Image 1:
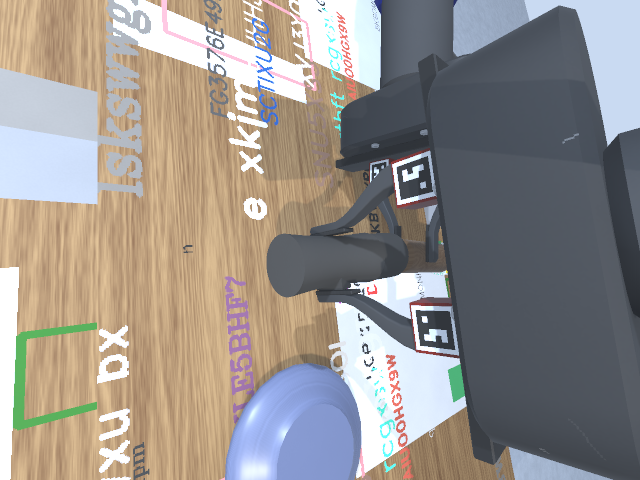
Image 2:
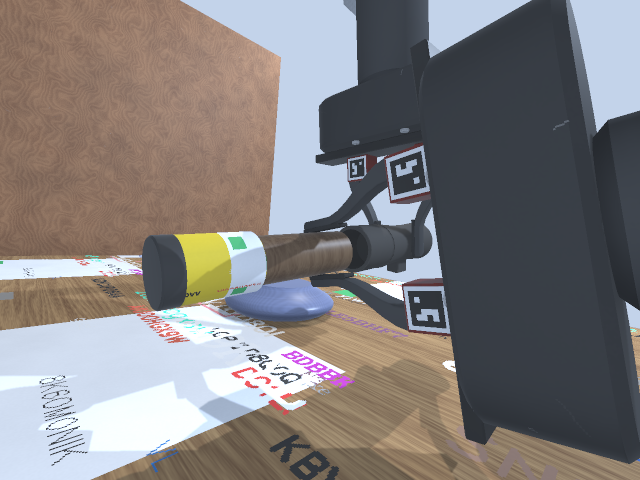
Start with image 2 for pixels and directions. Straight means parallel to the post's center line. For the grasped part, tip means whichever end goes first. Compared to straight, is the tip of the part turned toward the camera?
Yes
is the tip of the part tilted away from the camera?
no
